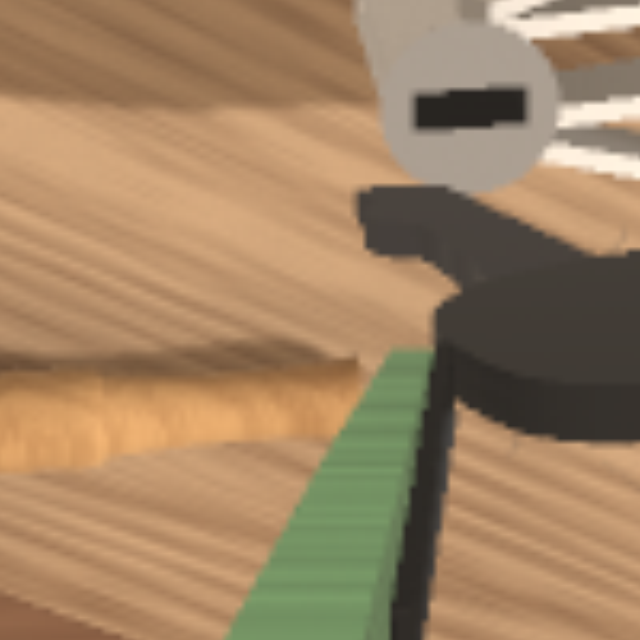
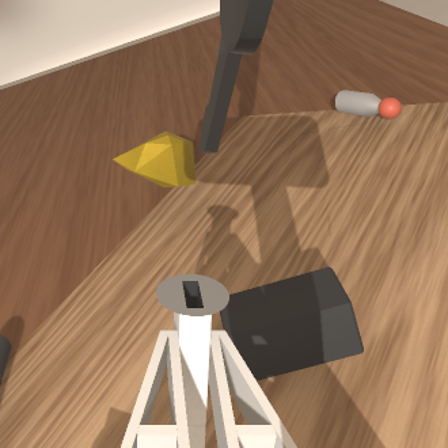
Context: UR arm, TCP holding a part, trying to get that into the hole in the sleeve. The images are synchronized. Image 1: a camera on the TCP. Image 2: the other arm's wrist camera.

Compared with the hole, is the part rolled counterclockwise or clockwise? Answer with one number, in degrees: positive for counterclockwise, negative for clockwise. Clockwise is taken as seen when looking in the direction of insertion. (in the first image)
-0.2
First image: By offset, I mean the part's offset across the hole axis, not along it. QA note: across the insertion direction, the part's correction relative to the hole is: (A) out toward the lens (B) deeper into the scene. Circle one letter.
B
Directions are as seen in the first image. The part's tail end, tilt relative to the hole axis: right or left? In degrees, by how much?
20.8 degrees right
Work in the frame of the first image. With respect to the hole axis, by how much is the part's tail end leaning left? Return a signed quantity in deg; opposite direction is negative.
-20.8
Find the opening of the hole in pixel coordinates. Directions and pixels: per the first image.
(470, 108)
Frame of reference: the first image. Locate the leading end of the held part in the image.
(372, 204)
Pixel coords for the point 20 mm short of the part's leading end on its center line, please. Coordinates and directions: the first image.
(506, 270)
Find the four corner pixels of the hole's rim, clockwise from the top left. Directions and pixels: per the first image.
(411, 93), (527, 84), (529, 123), (413, 132)
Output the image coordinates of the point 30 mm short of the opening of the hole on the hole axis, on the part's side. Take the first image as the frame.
(527, 246)
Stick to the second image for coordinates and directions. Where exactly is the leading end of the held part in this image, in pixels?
(206, 149)
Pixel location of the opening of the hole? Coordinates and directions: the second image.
(192, 294)
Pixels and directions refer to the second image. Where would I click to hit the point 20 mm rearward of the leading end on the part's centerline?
(225, 66)
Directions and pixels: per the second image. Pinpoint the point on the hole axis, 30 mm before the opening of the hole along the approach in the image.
(198, 153)
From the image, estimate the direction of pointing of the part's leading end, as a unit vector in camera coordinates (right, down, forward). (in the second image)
[-0.09, 0.78, 0.61]
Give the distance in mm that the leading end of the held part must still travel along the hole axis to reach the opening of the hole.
27.0 mm
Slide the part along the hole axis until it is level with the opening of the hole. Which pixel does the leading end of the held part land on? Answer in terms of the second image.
(200, 266)
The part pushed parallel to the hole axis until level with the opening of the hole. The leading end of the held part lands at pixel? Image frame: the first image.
(337, 83)
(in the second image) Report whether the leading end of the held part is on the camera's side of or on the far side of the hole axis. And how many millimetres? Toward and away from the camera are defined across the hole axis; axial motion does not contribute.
10.8 mm to the far side
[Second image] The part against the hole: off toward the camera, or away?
away
